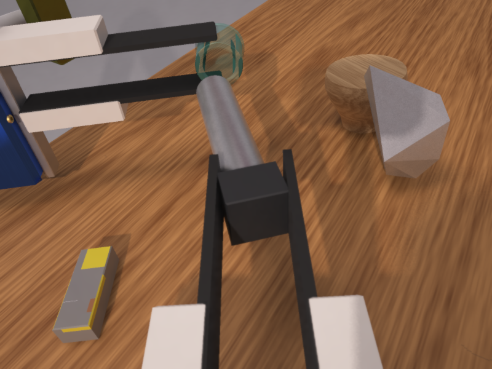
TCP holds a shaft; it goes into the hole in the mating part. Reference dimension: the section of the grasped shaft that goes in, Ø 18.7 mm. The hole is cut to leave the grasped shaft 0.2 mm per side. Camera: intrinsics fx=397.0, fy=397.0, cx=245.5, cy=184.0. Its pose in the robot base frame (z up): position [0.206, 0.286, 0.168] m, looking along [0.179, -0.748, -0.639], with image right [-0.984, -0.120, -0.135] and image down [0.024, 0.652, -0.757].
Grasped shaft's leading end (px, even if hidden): (213, 91)
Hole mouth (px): (219, 66)
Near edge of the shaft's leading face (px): (214, 76)
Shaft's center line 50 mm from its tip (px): (233, 146)
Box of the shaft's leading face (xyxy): [198, 76, 229, 105]
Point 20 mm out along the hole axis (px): (218, 82)
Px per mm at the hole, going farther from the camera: 1.6
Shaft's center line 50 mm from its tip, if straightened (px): (210, 148)
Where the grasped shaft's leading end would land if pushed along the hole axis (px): (215, 66)
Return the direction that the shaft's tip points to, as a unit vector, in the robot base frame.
[0.34, -0.94, 0.05]
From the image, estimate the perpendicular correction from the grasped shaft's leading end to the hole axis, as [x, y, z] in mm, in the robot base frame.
[-2.0, -0.3, -0.1]
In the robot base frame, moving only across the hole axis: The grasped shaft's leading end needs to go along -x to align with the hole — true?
Yes
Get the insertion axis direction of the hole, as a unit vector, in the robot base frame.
[0.15, -0.99, 0.02]
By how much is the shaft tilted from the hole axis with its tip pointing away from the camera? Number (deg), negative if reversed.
1
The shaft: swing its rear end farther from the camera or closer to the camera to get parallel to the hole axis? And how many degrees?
Farther, 1 deg
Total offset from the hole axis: 2.0 mm
